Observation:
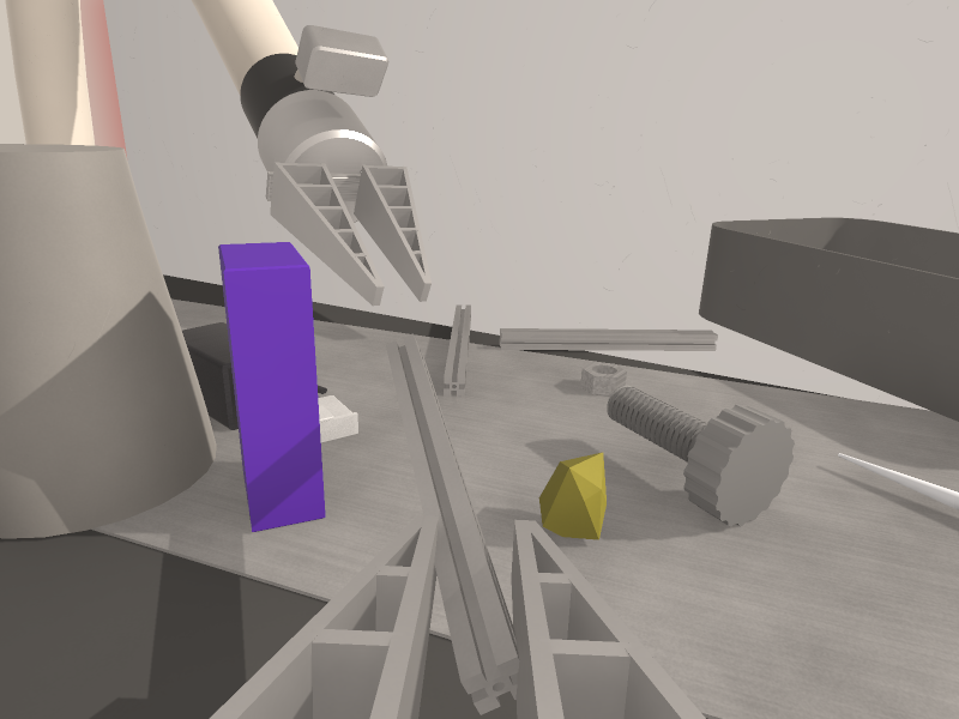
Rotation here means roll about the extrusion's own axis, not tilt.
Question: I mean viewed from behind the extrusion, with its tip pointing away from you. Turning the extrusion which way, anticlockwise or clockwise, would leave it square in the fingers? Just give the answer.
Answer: clockwise
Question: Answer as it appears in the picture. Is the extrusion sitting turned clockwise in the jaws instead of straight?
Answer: no
